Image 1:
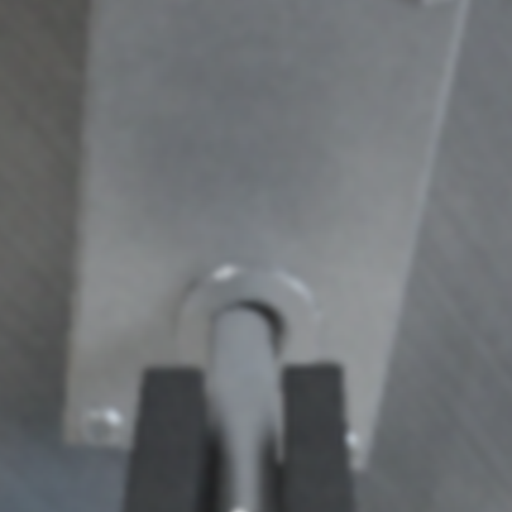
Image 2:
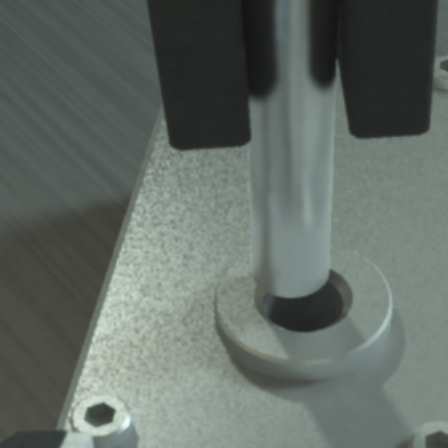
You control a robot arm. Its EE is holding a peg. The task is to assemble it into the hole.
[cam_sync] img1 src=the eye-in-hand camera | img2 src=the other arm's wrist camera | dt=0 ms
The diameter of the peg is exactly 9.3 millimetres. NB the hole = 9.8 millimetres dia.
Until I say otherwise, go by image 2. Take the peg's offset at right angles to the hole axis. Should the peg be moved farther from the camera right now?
No
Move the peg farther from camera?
No
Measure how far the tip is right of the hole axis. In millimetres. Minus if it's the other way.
-1.5
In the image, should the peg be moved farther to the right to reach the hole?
Yes
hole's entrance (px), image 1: [248, 334]
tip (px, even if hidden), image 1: [238, 334]
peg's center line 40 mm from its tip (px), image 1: [246, 499]
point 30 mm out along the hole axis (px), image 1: [255, 450]
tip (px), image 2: [290, 275]
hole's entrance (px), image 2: [303, 296]
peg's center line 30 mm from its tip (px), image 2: [290, 52]
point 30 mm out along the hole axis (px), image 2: [305, 80]
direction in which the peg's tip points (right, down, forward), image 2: [-0.03, 0.65, 0.76]
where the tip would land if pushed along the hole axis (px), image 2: [290, 289]
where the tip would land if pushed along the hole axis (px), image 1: [238, 326]
